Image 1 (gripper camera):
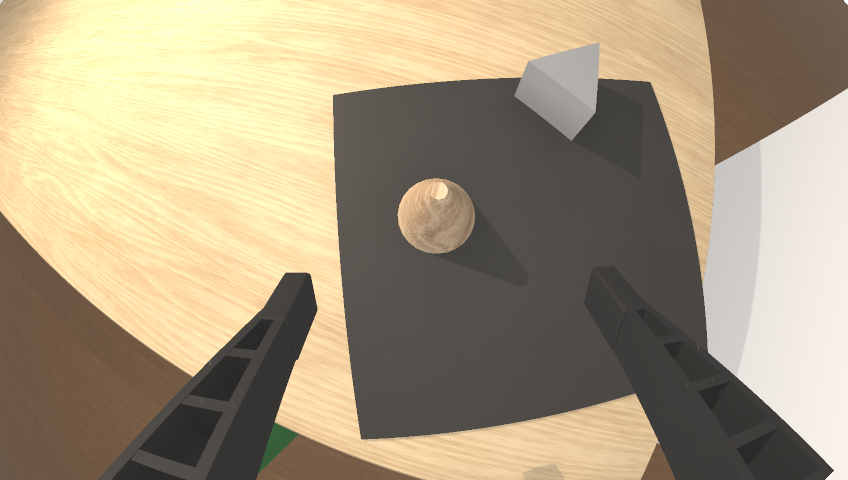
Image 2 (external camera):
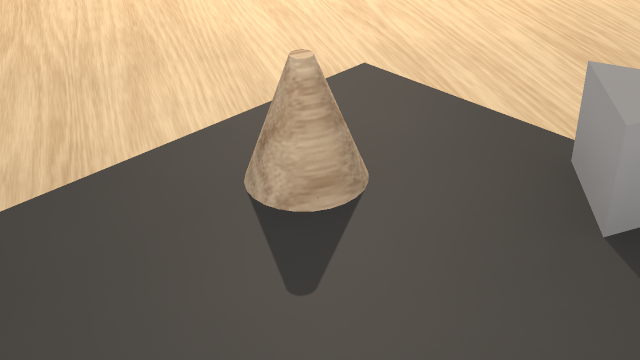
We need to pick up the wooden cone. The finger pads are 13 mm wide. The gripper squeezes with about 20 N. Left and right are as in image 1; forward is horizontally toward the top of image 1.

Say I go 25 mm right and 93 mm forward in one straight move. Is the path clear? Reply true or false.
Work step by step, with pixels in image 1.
Path of the gripper's tip: (454, 291) to (509, 57)
Height above the table: 110 mm to 110 mm
Nothing is in the way.
Answer: true
